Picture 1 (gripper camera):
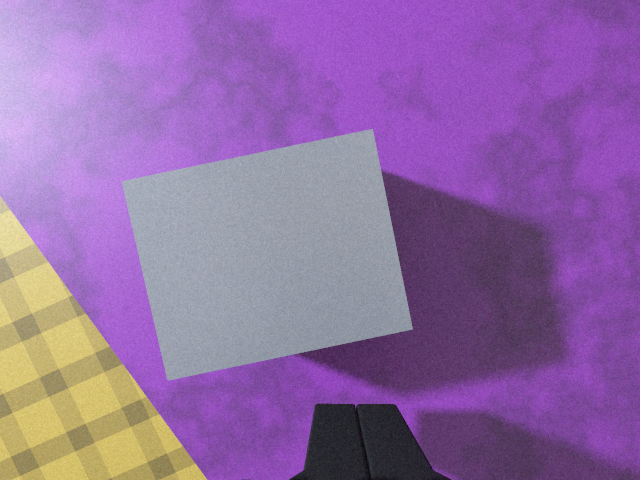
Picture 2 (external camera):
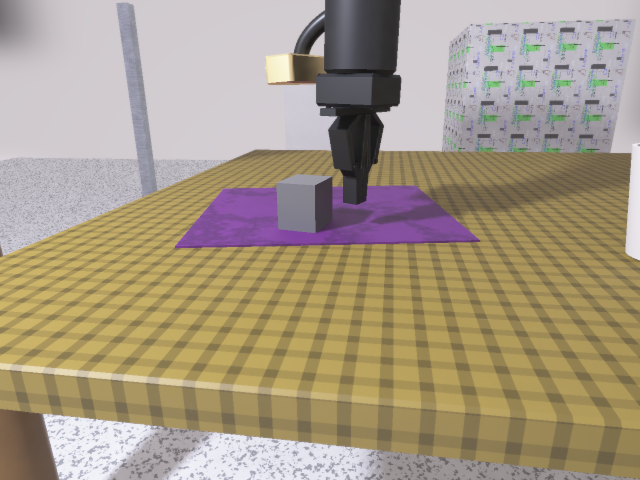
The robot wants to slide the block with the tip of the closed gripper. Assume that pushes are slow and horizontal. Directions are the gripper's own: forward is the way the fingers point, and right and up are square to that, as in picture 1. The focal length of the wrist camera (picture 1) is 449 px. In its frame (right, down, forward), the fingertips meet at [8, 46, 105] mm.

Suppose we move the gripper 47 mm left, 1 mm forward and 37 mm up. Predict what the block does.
It slides, and turns clockwise by about 40° (seen from above).

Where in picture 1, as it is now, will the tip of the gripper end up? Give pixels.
[154, 276]
